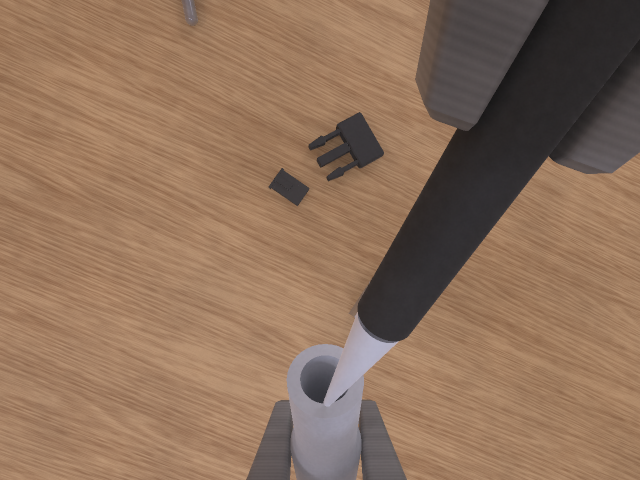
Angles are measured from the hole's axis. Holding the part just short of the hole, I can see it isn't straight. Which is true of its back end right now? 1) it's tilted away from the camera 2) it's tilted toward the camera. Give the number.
1
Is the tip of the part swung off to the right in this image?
No.
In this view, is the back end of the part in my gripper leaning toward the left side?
No
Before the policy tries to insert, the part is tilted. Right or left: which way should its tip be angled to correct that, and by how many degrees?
Right, 18 degrees
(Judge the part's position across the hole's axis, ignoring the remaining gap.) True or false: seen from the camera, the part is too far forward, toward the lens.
True
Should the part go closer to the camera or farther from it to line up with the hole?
Farther
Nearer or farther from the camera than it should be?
nearer
